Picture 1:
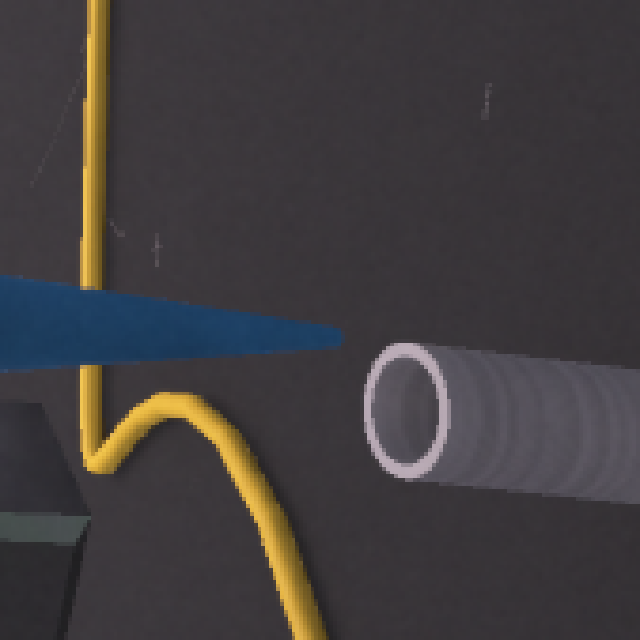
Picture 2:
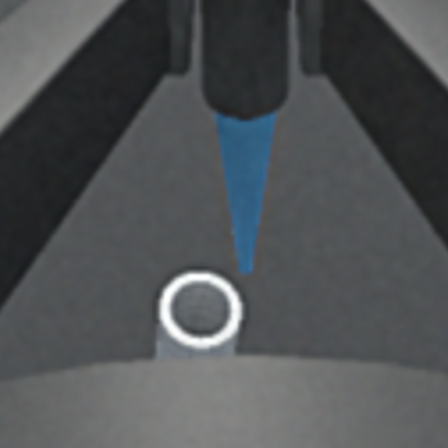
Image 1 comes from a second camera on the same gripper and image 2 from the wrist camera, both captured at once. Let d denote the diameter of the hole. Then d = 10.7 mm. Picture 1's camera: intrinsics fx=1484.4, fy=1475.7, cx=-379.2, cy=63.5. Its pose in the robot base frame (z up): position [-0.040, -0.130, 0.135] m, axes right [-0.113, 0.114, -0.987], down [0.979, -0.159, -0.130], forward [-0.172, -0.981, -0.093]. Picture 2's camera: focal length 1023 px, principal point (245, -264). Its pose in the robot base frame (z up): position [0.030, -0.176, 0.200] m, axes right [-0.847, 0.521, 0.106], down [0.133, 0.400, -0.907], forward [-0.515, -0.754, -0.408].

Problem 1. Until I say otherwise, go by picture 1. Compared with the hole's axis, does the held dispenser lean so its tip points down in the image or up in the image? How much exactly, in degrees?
4 deg up
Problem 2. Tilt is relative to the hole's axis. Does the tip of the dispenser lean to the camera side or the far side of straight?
It leans to the camera side, by 5°.
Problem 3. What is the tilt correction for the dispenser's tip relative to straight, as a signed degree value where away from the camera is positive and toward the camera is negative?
+5°
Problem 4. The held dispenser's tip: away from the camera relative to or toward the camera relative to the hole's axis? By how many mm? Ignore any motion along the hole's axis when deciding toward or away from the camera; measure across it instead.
2.4 mm toward
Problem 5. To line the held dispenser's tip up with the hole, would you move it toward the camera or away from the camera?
away
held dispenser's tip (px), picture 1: (337, 337)
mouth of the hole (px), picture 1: (404, 409)
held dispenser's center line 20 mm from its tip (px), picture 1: (135, 328)
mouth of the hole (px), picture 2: (200, 308)
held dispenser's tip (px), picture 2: (245, 269)
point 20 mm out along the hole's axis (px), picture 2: (211, 224)
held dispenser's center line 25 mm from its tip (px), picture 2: (245, 153)
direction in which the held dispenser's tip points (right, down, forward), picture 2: [0.00, 0.93, 0.38]
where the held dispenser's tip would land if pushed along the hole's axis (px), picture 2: (239, 305)
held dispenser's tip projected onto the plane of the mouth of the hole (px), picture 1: (422, 347)
